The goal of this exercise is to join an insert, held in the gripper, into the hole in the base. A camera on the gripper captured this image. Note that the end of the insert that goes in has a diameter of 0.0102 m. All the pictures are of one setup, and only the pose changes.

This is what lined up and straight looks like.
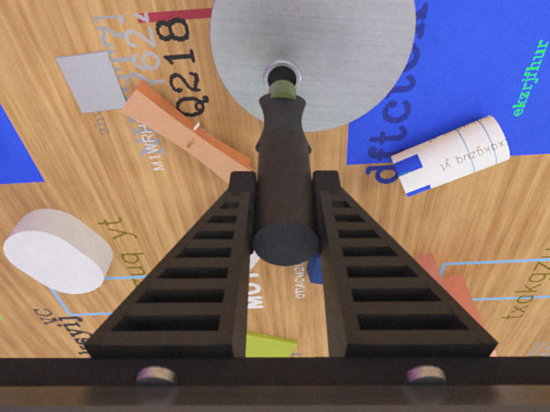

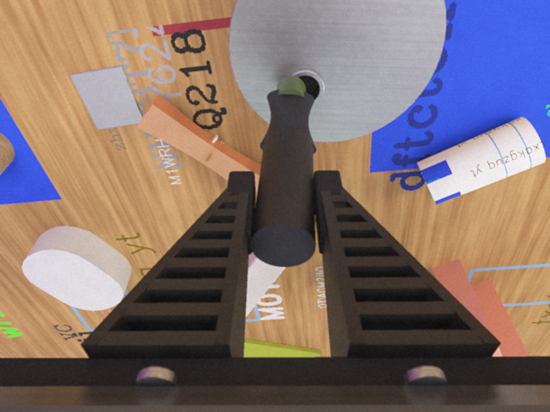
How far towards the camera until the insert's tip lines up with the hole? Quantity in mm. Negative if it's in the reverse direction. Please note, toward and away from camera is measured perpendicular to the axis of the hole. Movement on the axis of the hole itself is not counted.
-2
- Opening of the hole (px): (304, 90)

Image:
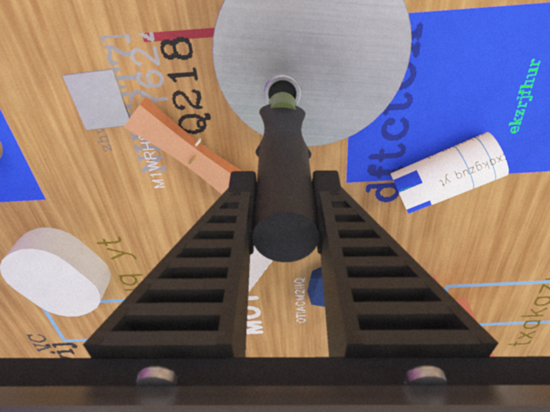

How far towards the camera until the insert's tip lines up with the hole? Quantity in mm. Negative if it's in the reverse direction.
0
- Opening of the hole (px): (282, 94)
